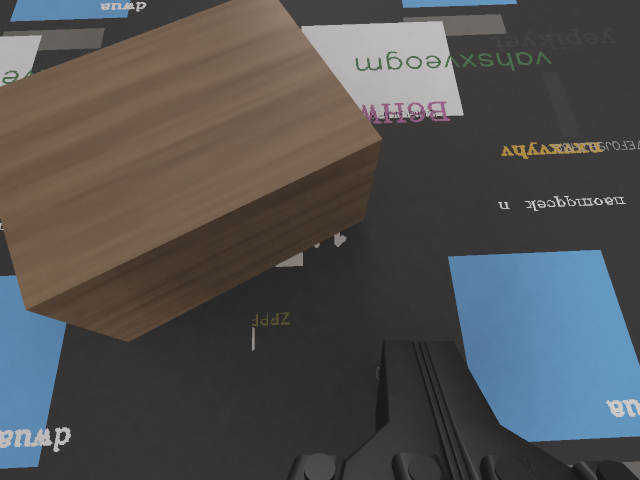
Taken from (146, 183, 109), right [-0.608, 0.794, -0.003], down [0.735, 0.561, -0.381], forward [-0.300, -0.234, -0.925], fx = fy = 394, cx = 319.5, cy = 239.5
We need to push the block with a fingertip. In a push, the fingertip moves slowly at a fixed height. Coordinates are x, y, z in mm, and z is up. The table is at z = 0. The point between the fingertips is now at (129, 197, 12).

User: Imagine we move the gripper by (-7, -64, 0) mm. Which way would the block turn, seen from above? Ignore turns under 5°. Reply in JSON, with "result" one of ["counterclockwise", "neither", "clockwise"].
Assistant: {"result": "neither"}
